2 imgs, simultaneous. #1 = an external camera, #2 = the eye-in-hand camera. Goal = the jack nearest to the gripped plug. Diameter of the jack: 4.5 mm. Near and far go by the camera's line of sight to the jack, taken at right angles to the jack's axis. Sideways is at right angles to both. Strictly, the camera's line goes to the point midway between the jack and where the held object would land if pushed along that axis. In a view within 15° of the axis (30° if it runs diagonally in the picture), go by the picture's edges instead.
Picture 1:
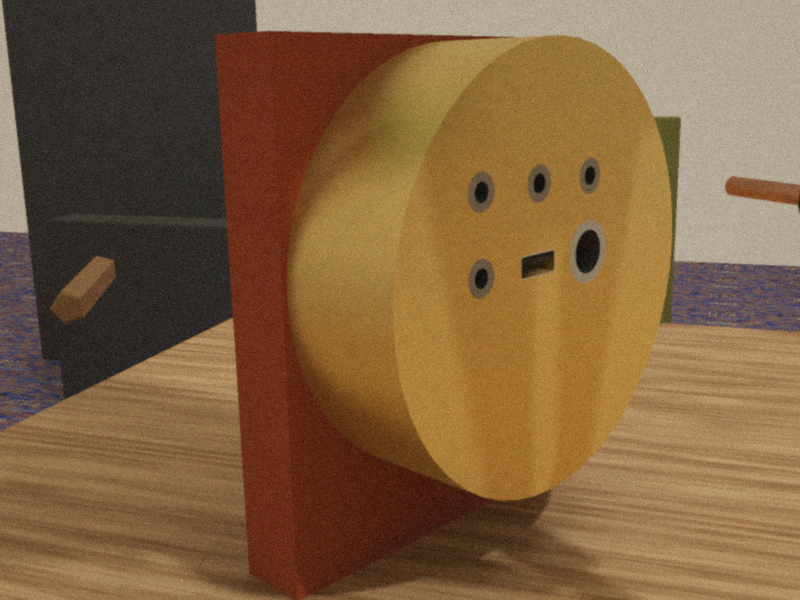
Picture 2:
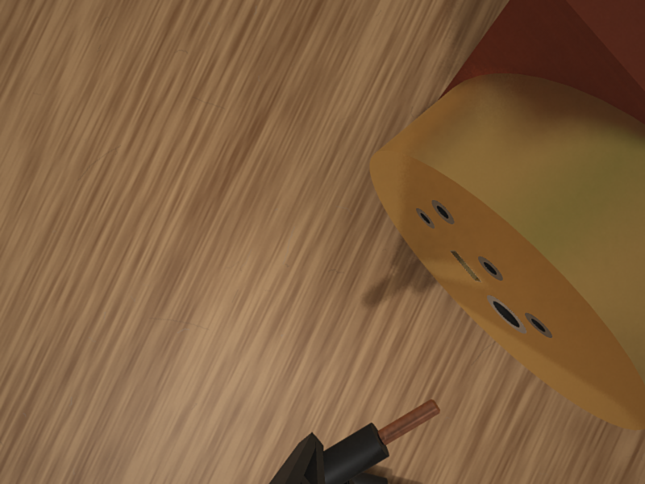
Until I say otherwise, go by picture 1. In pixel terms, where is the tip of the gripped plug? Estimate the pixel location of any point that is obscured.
[728, 185]

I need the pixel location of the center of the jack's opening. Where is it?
[589, 175]

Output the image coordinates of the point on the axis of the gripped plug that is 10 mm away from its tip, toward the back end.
[773, 191]

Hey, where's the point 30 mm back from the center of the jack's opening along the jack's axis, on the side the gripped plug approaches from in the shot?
[710, 183]

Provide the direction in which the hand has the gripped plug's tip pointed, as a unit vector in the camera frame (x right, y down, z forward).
[-0.61, -0.22, 0.76]

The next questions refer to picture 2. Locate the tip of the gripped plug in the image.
[437, 404]

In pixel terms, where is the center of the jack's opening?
[538, 325]

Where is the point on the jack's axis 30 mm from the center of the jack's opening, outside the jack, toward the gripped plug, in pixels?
[452, 396]

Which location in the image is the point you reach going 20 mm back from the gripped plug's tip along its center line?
[373, 442]

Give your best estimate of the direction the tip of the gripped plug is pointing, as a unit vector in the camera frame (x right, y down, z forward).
[0.84, -0.53, -0.05]

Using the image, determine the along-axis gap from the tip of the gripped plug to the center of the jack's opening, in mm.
34

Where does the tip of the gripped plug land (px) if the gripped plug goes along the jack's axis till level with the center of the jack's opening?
[536, 322]

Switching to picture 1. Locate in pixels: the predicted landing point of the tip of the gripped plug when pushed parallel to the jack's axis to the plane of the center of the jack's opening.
[587, 175]

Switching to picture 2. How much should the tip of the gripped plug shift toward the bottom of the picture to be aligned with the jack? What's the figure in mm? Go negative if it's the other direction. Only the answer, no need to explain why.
1

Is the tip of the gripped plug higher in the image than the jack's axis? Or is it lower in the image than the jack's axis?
higher

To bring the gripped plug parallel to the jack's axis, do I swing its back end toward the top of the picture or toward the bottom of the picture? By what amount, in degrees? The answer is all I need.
8° down

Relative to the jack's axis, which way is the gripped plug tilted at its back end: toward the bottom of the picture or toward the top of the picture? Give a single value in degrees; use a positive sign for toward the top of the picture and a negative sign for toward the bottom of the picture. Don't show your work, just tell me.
8
